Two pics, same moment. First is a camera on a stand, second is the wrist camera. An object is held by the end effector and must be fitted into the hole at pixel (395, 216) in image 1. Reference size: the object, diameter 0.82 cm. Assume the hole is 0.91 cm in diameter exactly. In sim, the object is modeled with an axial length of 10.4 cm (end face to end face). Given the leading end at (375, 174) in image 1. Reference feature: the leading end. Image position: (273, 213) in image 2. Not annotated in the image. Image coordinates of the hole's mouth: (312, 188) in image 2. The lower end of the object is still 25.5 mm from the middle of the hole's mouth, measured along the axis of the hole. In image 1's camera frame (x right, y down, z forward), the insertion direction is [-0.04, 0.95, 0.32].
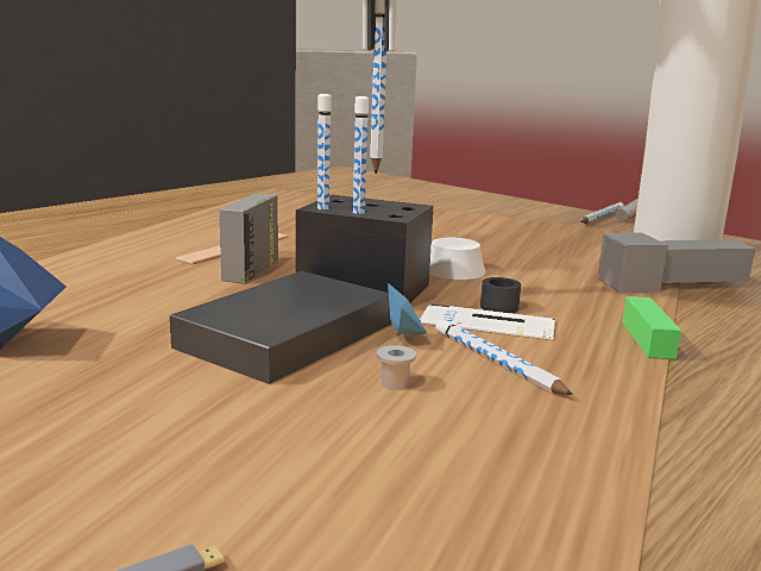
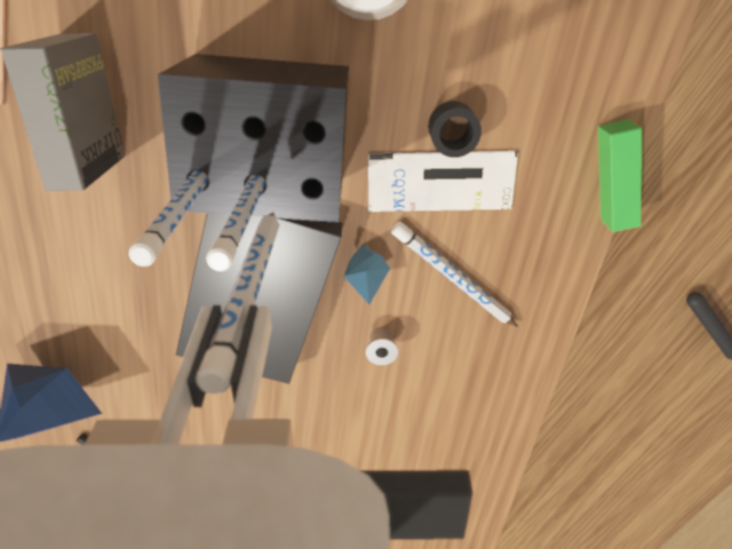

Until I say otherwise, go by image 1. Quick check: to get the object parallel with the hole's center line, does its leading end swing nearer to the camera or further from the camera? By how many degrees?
0 degrees
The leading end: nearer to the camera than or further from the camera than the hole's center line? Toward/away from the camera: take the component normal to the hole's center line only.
Further
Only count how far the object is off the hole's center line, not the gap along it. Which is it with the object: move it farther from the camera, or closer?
Move it closer to the camera, 2.8 mm.
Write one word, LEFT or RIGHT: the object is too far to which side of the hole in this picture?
LEFT
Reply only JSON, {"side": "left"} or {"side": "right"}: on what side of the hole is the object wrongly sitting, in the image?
{"side": "left"}
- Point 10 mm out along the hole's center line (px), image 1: (396, 200)
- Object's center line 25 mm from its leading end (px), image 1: (377, 133)
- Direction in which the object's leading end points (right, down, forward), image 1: [-0.04, 0.95, 0.32]
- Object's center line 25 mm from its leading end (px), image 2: (263, 240)
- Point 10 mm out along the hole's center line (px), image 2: (310, 197)
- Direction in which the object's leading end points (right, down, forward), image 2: [-0.01, -0.49, 0.87]
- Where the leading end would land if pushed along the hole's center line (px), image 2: (281, 190)
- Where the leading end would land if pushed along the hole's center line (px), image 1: (374, 214)
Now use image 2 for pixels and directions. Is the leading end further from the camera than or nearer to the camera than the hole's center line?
Further
